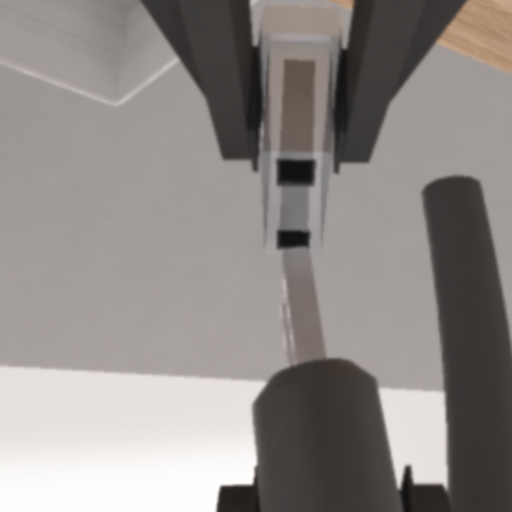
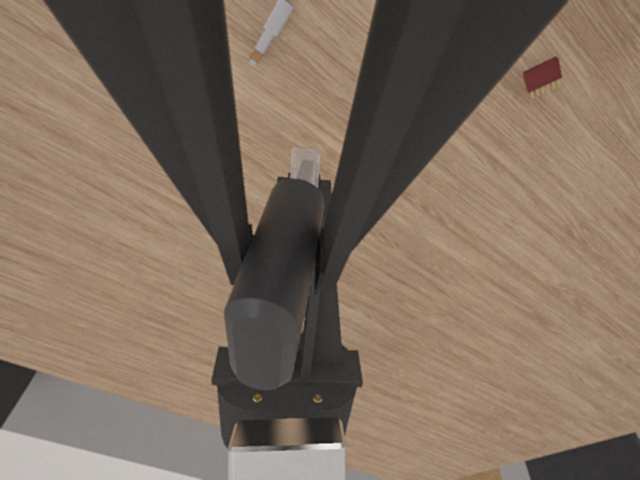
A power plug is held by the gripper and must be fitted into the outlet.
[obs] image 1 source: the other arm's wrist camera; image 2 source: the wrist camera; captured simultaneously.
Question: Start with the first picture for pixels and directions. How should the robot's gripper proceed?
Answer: Swing the power plug's rear end 9.8 deg left, pivoting on its tip. Move the power plug 17 mm toward the camera. Then slide it straight in.

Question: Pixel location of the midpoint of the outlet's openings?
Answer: (294, 209)

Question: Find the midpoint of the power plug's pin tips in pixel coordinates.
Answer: (293, 283)

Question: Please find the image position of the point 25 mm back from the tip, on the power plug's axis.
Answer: (318, 462)

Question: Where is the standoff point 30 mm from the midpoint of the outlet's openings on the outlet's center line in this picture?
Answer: (286, 446)

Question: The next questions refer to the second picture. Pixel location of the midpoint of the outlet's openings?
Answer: (303, 217)

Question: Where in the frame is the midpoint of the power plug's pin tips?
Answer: (305, 192)

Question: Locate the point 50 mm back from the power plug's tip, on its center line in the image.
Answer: (272, 307)

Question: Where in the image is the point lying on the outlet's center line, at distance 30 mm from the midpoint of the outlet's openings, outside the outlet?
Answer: (302, 277)

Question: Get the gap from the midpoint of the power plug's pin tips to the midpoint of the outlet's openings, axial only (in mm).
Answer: 5 mm

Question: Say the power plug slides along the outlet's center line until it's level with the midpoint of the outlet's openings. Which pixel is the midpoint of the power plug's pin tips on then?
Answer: (305, 184)

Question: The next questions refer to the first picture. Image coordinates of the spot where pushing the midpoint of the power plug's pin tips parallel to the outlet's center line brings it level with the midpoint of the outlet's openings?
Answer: (294, 254)

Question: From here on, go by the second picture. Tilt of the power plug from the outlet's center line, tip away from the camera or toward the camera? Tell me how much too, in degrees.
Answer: Away, 0.2 deg

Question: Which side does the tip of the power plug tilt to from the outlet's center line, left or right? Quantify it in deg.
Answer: Right, 9.8 deg

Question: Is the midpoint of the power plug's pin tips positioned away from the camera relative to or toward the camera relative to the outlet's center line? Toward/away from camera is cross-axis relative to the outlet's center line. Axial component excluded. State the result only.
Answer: Toward

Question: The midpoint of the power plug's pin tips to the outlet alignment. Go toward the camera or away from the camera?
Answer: Away
